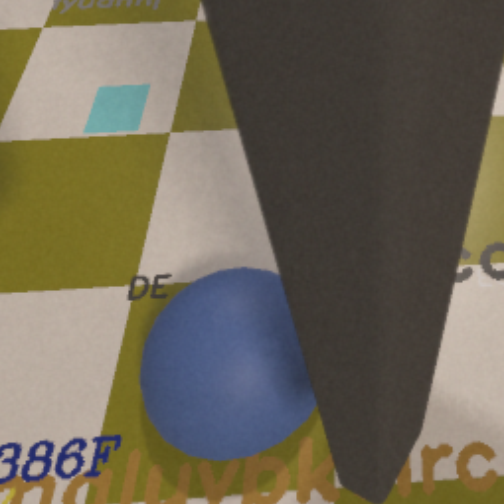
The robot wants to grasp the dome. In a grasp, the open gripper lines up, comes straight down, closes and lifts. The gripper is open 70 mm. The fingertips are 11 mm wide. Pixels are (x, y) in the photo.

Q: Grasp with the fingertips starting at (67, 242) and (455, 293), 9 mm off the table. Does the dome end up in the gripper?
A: No
